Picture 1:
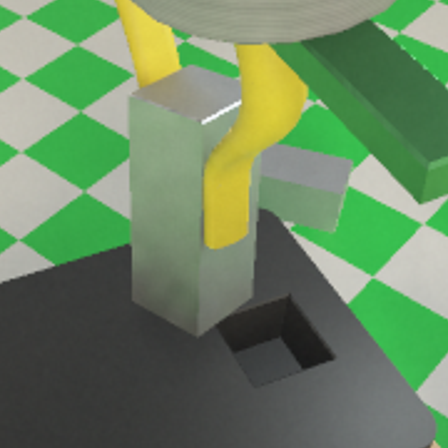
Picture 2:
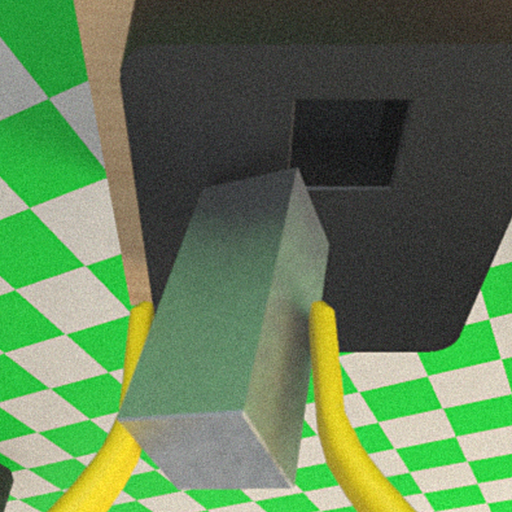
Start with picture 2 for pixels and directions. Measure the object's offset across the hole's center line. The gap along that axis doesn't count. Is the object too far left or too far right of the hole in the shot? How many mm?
Left, 15.0 mm

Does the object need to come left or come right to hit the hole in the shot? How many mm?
Right, 15.0 mm

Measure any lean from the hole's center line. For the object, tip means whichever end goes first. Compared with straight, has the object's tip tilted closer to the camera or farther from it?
Farther from the camera.

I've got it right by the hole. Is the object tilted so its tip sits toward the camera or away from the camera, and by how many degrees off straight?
Tip away from the camera, 5.1°

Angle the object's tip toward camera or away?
toward

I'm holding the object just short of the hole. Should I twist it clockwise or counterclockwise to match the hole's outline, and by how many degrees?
Clockwise, 23.4 degrees.

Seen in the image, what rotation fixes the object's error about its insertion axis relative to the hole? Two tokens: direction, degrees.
clockwise 23.4

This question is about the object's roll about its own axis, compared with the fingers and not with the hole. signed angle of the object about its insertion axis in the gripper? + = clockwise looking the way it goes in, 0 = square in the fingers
-23.2°

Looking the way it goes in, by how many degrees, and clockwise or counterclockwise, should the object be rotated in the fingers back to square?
It should be rotated 23.2° clockwise back to square.

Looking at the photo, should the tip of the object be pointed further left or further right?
It should be pointed further left.

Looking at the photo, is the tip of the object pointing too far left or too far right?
It's pointing too far right.

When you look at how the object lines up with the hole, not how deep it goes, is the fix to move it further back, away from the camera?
No

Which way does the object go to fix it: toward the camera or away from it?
Toward the camera, 10.1 mm.

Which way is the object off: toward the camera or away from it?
Away from the camera, 10.1 mm.
